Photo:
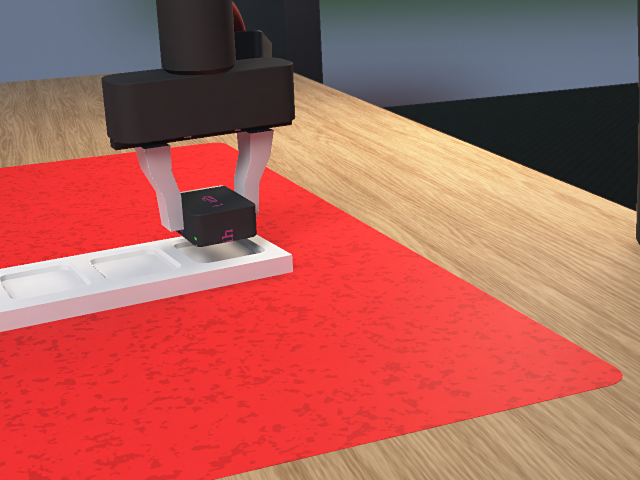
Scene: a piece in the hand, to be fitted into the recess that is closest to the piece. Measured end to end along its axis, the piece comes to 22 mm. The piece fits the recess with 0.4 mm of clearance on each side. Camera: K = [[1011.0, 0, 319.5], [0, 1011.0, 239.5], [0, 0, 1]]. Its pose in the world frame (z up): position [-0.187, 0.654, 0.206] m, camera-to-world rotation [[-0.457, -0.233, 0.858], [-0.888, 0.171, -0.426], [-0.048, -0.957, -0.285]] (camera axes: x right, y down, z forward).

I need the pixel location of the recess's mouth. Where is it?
(216, 246)
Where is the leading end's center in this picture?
(212, 230)
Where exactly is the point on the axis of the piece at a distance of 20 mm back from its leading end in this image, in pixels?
(210, 201)
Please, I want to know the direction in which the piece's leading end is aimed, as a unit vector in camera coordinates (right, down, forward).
[0.04, 0.95, 0.32]
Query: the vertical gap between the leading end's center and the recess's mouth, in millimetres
11 mm
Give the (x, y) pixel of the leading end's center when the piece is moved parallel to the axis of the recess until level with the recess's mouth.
(213, 246)
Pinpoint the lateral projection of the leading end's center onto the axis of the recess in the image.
(215, 230)
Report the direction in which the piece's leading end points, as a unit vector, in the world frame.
[0.04, -0.01, -1.00]
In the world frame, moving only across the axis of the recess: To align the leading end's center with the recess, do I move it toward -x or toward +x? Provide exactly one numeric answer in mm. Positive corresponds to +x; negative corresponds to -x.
-2
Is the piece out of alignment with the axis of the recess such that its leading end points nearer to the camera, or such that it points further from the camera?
Further
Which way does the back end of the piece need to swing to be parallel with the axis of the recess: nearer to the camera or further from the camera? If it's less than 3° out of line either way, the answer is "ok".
ok
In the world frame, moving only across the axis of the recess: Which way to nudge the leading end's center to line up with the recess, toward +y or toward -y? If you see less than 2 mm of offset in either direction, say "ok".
ok
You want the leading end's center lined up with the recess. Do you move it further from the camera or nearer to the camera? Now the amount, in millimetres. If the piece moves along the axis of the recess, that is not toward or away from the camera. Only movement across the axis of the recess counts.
Unclear from this view: somewhere between 7 mm nearer and 3 mm further. I'd look again from closer, or from another side.
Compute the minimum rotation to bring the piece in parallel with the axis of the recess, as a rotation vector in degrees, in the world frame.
[0, 2, 0]
